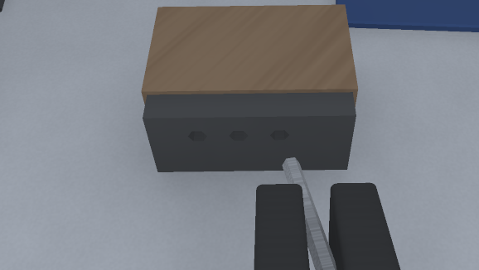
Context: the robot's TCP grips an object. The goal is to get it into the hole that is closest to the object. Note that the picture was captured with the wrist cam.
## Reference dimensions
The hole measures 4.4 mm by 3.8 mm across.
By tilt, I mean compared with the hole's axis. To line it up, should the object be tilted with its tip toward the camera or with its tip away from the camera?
Tilt it 18° with its tip toward the camera.
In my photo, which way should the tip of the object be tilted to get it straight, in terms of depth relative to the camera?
Toward the camera
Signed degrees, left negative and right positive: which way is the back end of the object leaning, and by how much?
+11°
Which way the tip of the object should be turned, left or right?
It should be turned to the right.
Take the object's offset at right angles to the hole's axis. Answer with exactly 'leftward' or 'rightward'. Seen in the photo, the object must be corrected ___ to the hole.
leftward
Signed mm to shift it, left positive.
2.2 mm
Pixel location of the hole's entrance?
x=279, y=135
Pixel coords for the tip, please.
x=290, y=163
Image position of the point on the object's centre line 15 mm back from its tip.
x=307, y=212
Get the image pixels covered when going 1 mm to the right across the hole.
4.4
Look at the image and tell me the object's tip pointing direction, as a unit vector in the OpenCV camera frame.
[-0.18, -0.44, 0.88]
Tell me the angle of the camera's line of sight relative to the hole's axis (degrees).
55
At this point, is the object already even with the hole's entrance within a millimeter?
no
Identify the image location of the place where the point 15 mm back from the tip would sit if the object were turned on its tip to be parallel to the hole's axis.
x=293, y=228
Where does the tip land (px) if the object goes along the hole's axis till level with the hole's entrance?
x=289, y=134
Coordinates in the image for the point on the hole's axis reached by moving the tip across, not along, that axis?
x=280, y=163
